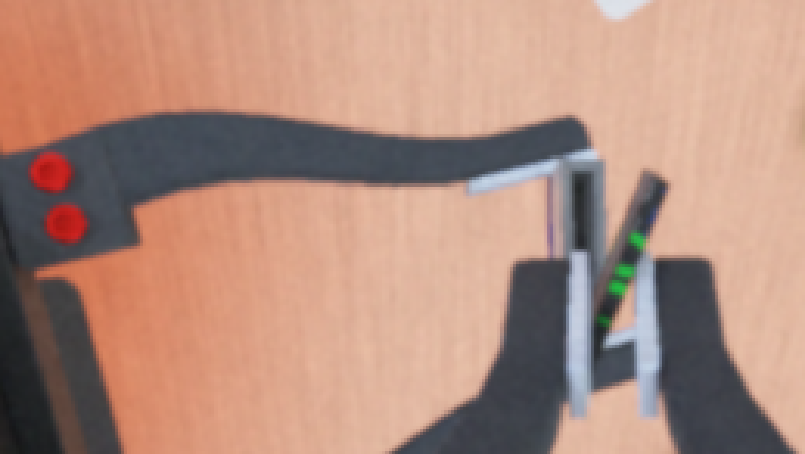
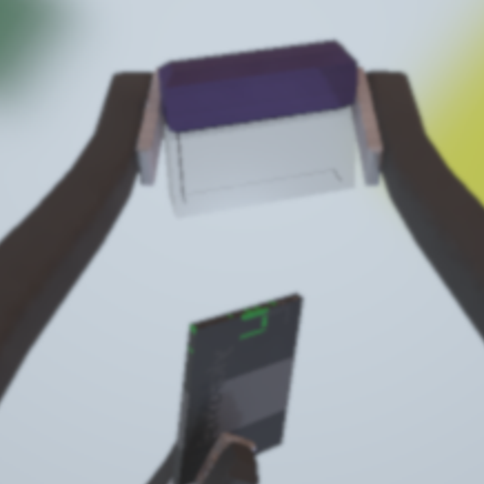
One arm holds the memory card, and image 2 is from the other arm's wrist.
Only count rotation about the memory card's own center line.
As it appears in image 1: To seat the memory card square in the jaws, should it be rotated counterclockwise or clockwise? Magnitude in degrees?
Counterclockwise, 22.8 deg
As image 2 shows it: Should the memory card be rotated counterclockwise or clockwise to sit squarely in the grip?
Clockwise
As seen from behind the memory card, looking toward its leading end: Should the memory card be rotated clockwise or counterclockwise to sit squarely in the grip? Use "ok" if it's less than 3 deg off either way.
Counterclockwise
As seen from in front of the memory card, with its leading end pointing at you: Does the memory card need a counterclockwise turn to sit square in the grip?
No
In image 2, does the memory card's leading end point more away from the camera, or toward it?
Toward
